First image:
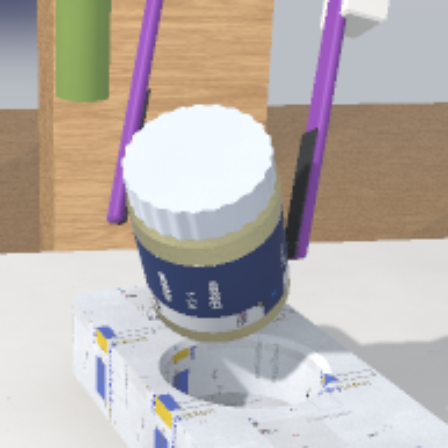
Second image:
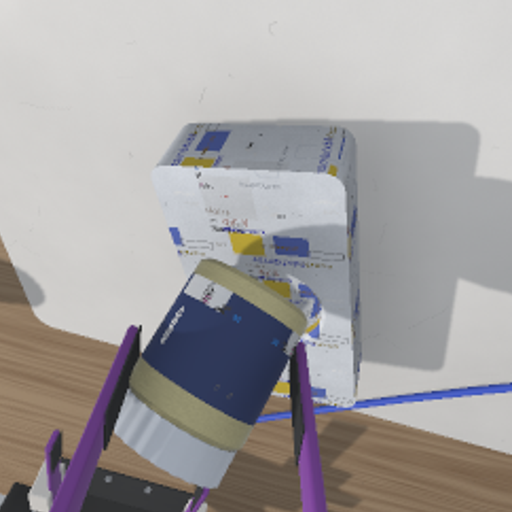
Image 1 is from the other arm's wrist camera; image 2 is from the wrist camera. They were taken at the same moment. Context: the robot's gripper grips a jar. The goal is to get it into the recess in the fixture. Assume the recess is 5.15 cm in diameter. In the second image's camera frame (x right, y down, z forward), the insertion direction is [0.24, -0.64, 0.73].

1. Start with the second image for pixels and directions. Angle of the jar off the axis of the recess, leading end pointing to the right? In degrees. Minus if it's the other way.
11
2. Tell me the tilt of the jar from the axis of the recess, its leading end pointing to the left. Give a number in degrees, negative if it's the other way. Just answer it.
-11
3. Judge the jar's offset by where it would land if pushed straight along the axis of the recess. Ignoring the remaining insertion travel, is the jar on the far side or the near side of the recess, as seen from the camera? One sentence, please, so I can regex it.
It is on the near side.
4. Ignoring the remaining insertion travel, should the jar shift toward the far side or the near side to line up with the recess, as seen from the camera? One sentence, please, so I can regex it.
It should shift toward the far side.
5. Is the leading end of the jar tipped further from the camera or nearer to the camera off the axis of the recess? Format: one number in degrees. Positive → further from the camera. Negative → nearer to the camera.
-29
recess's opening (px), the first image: [245, 367]
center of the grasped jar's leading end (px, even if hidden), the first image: [220, 289]
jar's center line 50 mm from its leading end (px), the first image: [202, 188]
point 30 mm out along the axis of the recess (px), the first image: [250, 280]
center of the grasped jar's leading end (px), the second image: [256, 288]
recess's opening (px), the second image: [264, 306]
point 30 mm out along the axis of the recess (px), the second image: [245, 366]
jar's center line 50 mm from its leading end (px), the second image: [184, 411]
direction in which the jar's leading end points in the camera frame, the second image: [0.50, -0.82, 0.29]
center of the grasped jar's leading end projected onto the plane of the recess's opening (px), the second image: [265, 260]
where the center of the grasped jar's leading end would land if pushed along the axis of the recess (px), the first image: [218, 328]
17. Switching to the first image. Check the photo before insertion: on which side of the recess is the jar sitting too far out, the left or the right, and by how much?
The left, 9.6 mm
